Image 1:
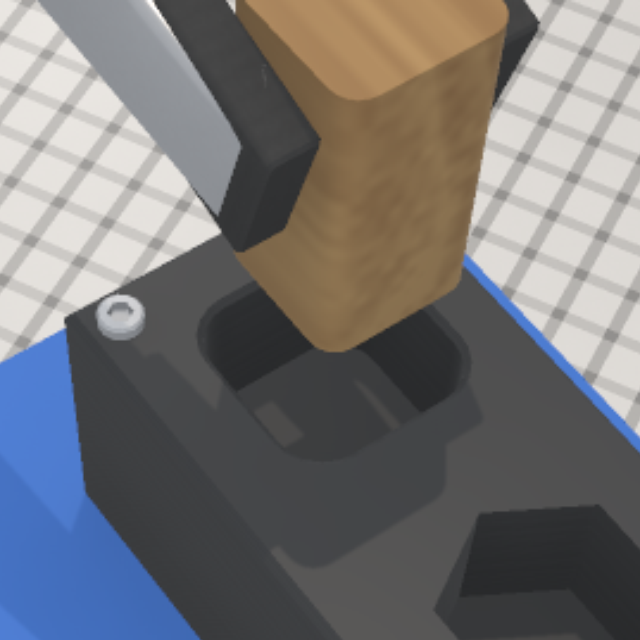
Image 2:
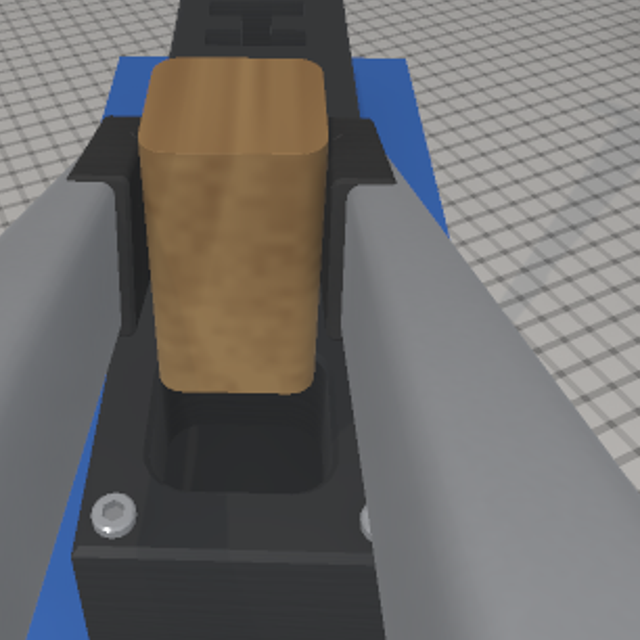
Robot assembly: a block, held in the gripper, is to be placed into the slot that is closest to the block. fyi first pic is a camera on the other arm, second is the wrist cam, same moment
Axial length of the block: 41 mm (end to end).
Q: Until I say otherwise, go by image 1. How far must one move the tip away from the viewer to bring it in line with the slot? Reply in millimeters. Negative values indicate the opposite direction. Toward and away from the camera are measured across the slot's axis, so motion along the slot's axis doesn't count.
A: 0

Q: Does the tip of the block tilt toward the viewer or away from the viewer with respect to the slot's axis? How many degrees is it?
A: 0 degrees

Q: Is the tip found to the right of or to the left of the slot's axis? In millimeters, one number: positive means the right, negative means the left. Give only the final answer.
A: 1
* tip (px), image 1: [346, 260]
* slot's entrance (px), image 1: [333, 348]
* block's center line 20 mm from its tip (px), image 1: [357, 143]
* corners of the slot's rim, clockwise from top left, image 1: [183, 325], [355, 230], [485, 371], [310, 475]
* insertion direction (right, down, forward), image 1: [-0.03, 0.43, 0.90]
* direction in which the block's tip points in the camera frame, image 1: [-0.03, 0.43, 0.90]
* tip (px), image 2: [238, 334]
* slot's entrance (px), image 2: [242, 412]
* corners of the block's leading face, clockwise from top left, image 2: [171, 282], [309, 285], [315, 394], [156, 391]
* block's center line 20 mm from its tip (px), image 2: [236, 232]
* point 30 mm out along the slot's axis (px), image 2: [241, 274]
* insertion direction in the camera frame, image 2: [0.01, 0.80, 0.60]
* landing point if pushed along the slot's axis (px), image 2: [239, 410]
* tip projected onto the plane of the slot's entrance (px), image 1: [338, 348]
